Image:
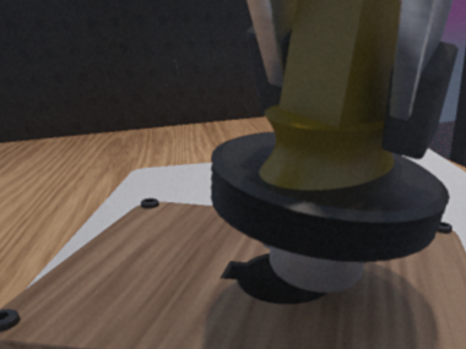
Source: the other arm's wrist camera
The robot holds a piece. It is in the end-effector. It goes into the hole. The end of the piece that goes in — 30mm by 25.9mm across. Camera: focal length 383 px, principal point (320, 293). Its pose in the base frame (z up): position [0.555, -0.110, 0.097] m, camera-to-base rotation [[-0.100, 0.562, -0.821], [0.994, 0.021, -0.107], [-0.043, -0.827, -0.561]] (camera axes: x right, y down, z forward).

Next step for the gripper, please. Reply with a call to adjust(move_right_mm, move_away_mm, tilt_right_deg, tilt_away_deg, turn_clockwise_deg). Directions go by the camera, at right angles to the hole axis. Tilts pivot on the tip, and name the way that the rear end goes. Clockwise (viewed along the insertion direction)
adjust(-8.0, 4.8, -7, 1, -28)
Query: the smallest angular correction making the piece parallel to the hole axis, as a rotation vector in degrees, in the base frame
[7, 0, 0]
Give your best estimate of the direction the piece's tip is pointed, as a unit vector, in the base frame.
[-0.01, -0.21, -0.98]
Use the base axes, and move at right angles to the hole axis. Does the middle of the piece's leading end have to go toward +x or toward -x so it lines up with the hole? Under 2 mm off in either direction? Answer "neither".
-x
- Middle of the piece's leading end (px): (315, 265)
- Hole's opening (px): (287, 274)
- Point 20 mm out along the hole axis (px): (287, 211)
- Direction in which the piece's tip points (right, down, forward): [-0.17, 0.80, 0.58]
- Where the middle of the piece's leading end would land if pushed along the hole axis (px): (314, 284)
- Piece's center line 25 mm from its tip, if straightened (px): (319, 176)
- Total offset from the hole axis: 9.3 mm
